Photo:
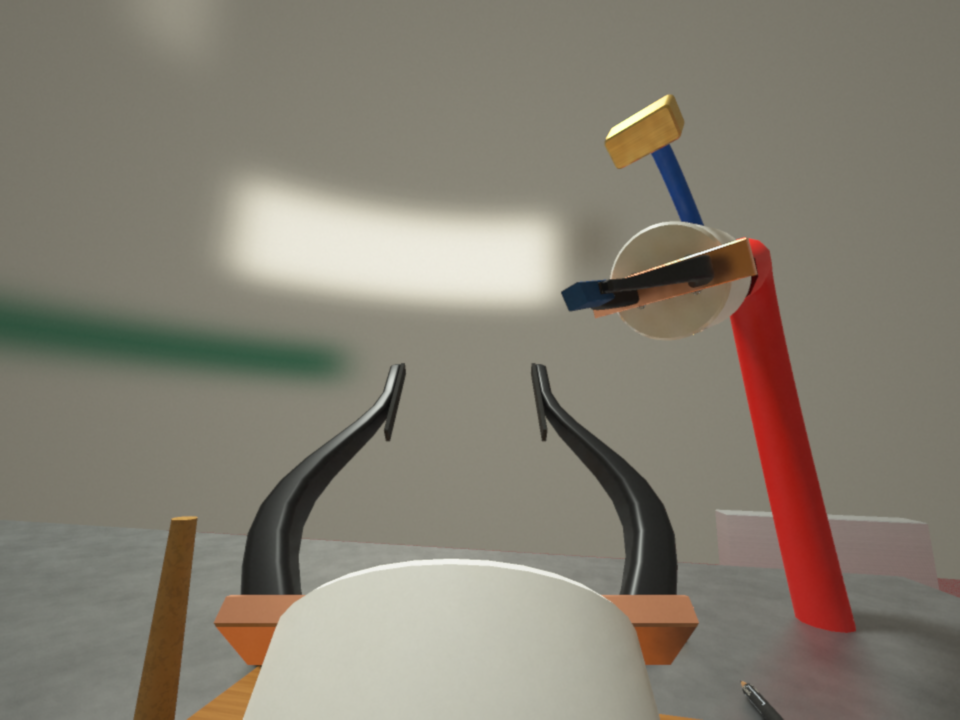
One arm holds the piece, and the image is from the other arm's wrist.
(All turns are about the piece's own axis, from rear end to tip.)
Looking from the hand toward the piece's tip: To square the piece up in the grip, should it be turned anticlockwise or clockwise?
anticlockwise
